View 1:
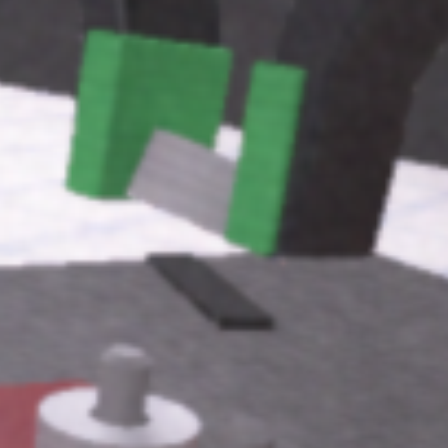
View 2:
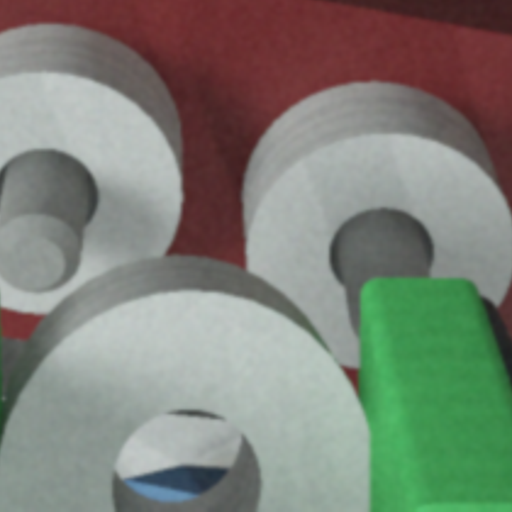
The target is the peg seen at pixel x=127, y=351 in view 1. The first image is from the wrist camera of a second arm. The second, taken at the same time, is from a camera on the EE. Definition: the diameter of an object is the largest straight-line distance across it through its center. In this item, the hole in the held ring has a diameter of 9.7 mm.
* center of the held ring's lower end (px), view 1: (205, 230)
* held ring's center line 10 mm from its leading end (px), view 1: (234, 166)
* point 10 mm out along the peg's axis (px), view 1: (135, 288)
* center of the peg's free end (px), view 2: (34, 263)
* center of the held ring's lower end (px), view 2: (173, 431)
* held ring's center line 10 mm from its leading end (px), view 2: (186, 484)
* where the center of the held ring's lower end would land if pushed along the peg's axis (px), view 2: (174, 255)
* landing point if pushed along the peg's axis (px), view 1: (185, 374)
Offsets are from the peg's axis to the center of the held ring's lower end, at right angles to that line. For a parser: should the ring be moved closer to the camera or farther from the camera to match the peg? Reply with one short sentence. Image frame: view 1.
It should be moved farther from the camera.
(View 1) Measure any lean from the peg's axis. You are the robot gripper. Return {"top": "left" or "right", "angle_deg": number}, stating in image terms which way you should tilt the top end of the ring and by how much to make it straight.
{"top": "left", "angle_deg": 17}
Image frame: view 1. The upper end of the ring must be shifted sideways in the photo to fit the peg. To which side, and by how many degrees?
Left, 17°
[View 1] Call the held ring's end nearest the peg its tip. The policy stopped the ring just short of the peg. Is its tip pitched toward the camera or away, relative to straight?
Its tip is pitched toward the camera.
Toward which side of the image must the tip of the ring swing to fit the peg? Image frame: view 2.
Right
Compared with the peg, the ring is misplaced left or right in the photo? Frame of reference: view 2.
Right
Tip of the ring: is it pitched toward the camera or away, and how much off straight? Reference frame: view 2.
Away, 20°
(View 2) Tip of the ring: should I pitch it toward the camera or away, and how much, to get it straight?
Toward, 20°
